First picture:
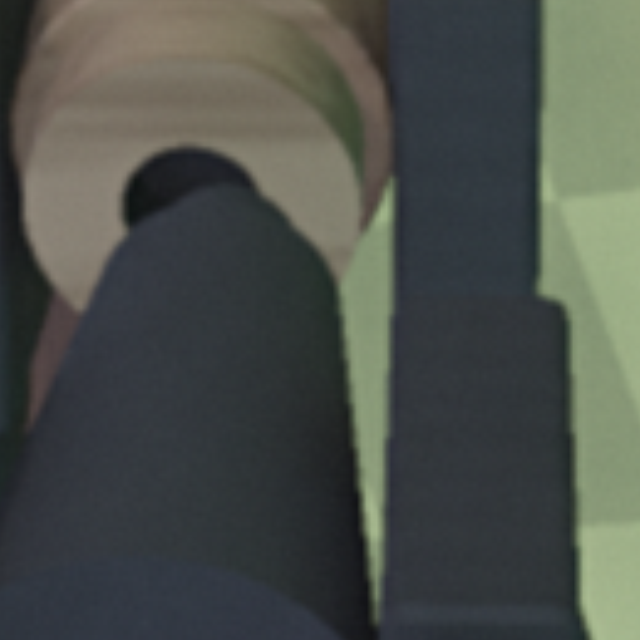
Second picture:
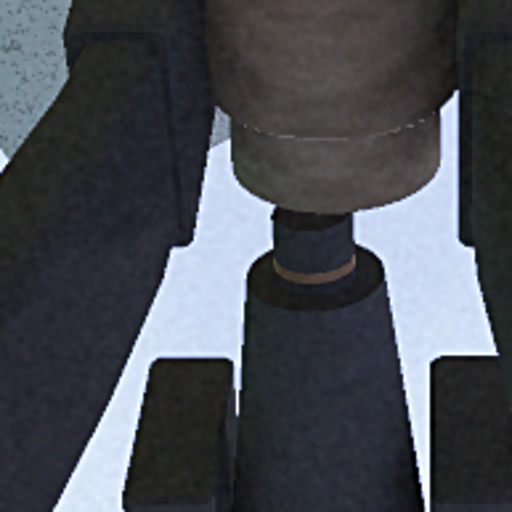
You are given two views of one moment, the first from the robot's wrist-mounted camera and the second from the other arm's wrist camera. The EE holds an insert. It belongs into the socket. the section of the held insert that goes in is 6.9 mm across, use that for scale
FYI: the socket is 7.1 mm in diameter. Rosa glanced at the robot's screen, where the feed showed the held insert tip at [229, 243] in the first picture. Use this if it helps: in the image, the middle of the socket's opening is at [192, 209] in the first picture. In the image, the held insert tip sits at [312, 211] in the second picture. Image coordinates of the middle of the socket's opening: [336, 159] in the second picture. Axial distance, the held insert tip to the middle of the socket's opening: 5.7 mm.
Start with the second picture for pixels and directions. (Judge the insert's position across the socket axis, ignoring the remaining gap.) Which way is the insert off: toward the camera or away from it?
Away from the camera, 1.5 mm.

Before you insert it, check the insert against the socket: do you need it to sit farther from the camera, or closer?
Closer

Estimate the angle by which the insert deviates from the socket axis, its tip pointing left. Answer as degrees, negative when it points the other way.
1
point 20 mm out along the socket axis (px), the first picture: [161, 420]
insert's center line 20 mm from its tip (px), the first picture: [194, 468]
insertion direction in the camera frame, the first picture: [0.01, -0.57, 0.82]
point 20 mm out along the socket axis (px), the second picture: [343, 361]
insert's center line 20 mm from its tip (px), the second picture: [323, 408]
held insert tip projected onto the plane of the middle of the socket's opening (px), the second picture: [309, 151]
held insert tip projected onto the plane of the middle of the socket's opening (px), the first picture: [237, 186]
